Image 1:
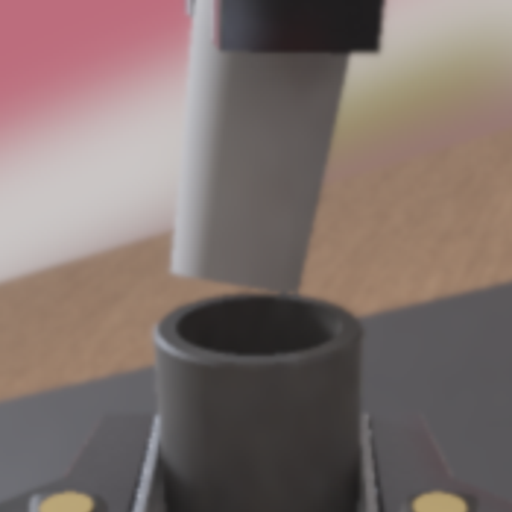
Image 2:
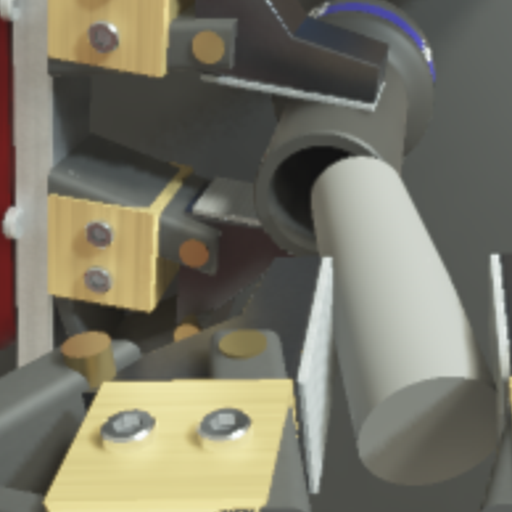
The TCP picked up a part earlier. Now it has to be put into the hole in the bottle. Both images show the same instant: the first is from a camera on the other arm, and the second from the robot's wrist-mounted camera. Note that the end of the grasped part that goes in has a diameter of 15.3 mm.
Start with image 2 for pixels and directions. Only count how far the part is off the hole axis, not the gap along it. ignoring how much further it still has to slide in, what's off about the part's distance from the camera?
it's too close
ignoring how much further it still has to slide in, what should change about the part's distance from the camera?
make it farther
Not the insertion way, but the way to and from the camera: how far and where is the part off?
2.8 mm too close to the camera
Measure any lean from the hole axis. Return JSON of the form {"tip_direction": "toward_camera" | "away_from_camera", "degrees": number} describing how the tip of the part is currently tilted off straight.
{"tip_direction": "toward_camera", "degrees": 9}
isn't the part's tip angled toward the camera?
yes
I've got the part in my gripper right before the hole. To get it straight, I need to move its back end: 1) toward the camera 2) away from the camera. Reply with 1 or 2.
1
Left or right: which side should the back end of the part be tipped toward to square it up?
Left
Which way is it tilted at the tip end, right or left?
left
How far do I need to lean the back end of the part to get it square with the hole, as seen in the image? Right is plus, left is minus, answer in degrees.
-17°
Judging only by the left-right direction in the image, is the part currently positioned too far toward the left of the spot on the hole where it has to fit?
No
